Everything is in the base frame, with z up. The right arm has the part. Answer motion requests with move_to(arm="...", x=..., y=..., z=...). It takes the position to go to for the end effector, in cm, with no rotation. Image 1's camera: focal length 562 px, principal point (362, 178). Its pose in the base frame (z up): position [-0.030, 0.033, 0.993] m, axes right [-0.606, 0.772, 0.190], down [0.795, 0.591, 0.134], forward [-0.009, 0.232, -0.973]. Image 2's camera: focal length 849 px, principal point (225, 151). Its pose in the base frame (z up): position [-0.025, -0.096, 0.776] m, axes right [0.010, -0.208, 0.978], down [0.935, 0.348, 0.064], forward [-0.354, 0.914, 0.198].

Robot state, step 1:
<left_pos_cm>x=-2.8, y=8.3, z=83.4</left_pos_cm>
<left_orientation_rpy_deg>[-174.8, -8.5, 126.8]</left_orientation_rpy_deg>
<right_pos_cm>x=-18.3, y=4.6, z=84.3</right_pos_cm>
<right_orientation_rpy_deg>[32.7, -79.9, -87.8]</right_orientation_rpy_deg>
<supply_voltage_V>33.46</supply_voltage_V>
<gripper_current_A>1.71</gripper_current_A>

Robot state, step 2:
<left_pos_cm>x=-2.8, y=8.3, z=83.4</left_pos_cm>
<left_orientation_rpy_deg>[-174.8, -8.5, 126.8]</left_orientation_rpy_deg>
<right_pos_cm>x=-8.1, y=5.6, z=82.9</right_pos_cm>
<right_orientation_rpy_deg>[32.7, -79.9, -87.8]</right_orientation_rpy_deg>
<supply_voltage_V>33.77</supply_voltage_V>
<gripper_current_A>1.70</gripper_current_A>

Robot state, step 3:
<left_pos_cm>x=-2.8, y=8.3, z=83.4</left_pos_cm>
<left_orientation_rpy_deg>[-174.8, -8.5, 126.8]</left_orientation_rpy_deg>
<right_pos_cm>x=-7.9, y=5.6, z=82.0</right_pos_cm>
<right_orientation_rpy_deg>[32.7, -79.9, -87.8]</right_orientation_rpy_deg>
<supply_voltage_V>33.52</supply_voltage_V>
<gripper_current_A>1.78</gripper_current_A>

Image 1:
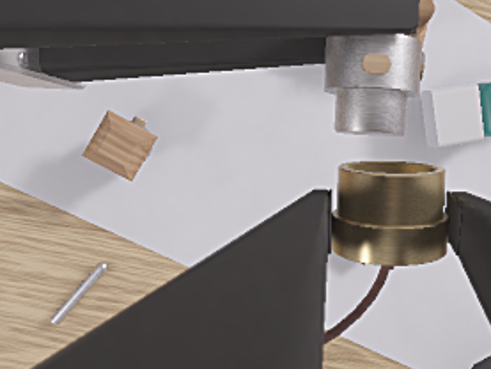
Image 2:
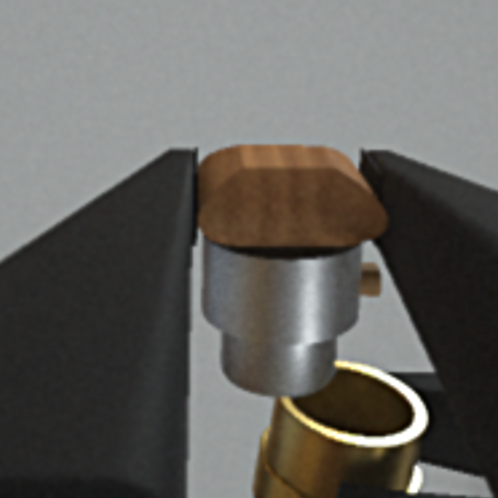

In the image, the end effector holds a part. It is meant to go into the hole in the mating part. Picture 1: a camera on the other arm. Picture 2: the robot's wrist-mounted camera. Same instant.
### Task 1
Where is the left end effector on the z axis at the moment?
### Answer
83.4

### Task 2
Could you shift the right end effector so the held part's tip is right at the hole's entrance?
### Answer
move_to(arm="right", x=-7.4, y=6.3, z=83.7)

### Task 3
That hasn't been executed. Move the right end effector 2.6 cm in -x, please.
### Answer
move_to(arm="right", x=-10.5, y=5.6, z=82.0)

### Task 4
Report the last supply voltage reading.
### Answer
33.52 V
